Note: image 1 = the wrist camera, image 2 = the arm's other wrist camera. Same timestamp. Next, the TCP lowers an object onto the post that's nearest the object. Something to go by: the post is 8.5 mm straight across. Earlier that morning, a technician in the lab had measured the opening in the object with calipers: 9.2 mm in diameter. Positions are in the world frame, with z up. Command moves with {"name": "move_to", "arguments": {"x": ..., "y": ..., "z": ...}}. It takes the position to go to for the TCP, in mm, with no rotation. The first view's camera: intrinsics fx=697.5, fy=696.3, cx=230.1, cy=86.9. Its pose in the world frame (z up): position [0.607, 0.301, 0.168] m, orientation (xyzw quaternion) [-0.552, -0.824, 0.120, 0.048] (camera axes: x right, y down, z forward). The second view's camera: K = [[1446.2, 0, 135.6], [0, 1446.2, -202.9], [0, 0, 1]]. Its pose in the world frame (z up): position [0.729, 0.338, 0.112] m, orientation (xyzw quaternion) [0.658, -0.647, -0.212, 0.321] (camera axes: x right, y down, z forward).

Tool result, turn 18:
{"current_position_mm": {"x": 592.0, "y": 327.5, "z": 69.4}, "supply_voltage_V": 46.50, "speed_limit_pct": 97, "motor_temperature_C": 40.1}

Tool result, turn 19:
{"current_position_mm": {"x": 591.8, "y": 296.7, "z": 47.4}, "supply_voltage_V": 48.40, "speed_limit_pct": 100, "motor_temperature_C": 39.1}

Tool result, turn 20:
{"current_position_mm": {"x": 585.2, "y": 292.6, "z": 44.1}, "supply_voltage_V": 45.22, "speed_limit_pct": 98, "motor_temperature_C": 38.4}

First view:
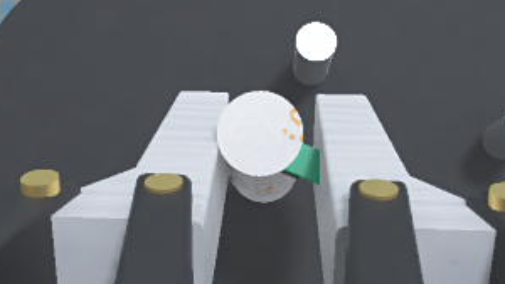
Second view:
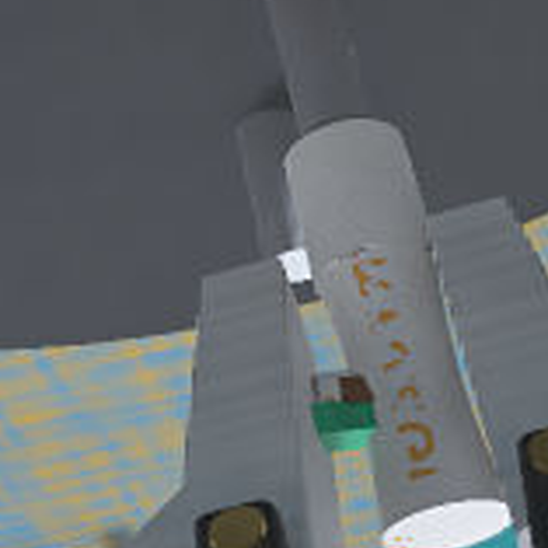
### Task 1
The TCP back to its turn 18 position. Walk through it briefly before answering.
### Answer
Now at {"x": 585.2, "y": 292.6, "z": 44.1}
Move by {"x": 6.8, "y": 34.9, "z": 25.3}
x: 585.2 + 6.8 = 592.0
y: 292.6 + 34.9 = 327.5
z: 44.1 + 25.3 = 69.4
=> {"name": "move_to", "arguments": {"x": 592.0, "y": 327.5, "z": 69.4}}
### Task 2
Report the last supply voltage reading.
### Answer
45.22 V
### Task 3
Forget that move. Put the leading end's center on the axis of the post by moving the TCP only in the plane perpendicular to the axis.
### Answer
{"name": "move_to", "arguments": {"x": 585.2, "y": 292.6, "z": 44.1}}
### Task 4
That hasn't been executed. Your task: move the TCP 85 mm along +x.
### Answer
{"name": "move_to", "arguments": {"x": 670.2, "y": 292.6, "z": 44.1}}
